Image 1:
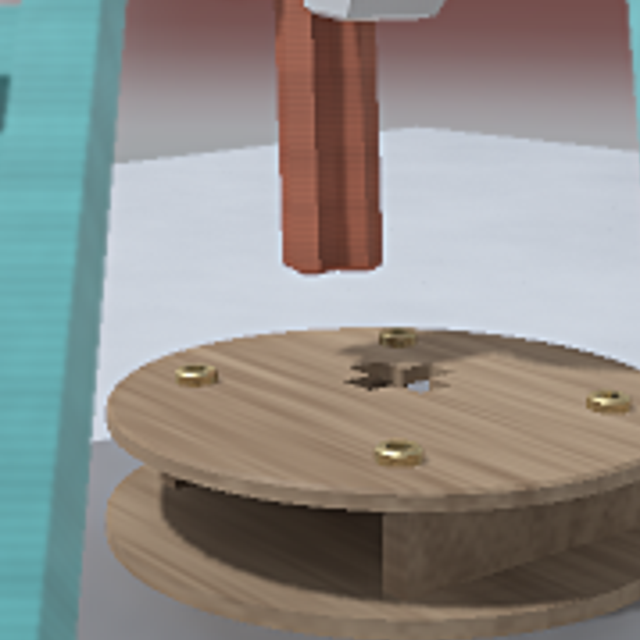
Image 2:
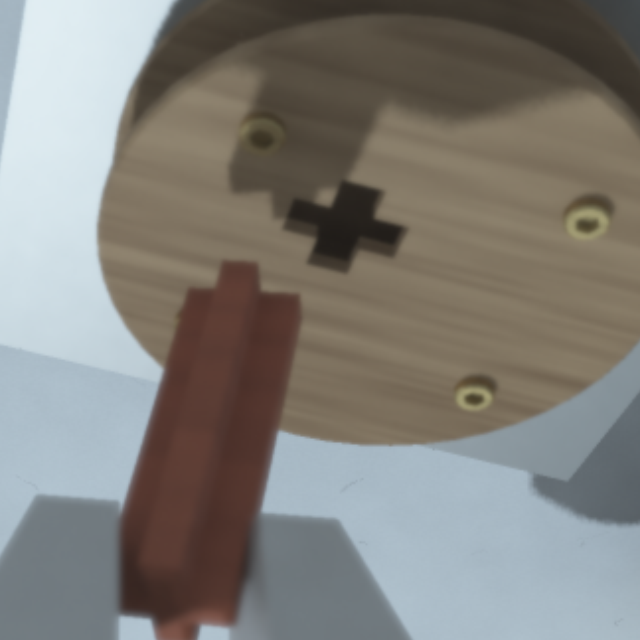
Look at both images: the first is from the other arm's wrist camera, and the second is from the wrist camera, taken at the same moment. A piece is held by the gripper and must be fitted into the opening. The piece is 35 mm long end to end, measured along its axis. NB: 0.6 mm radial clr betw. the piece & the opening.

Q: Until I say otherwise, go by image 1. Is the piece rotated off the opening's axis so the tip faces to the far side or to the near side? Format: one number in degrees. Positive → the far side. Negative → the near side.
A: -4
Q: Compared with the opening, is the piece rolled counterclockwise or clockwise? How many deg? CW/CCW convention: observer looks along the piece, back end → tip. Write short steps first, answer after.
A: Across its tip, its midline runs from [296, 267] to [370, 271]
Matched to the opening, that would run from [306, 266] to [360, 272]
So it's rolled about 20° counterclockwise
Final answer: 20 degrees counterclockwise
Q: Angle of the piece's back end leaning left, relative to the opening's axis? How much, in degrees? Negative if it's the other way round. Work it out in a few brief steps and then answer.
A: Tip at [332, 269]
20 mm back along its center line: [326, 78]
If it were straight, that would be at [335, 79]
The difference has a component of 9.7 px left
At about 9.66 px/mm, that's 9.7 / 9.66 = 1.0 mm
Its back end leans asin(1.0 / 20) = 3° that way, so its tip points right
Final answer: 3
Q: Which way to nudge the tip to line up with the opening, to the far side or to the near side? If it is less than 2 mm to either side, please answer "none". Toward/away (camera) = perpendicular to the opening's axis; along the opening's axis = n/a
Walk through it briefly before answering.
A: Image 1: tip at [332, 269], opening at [399, 376]
Image 2: tip at [246, 298], opening at [344, 228]
Let g be the gap along the axis, d the offset away from image 1's camera, and s the offset to the right in image 1
s ≈ -7.1 mm
In image 1 it looks 10.9 mm out along the axis: 0.96 g + 0.26 d + 0.01 s = 10.9
In image 2 it looks 6.8 mm out along the axis: 0.68 g - 0.61 d - 0.42 s = 6.8
Solving: g = 10.1 mm, d = 5.0 mm
Final answer: near side
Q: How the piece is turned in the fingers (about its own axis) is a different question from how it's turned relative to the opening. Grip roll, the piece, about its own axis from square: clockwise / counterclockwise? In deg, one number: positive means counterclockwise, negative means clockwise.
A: 15
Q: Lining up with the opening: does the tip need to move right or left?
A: right
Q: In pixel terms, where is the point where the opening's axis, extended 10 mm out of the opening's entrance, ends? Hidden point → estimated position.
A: [401, 280]
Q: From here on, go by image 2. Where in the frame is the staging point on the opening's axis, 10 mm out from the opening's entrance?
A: [340, 303]
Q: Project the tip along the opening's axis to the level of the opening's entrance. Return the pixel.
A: [255, 224]
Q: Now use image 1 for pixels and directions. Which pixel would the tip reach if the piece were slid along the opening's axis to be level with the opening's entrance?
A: [331, 363]
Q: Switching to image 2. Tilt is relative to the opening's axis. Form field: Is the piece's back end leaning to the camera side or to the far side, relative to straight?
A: The back end leans 2° to the camera side.
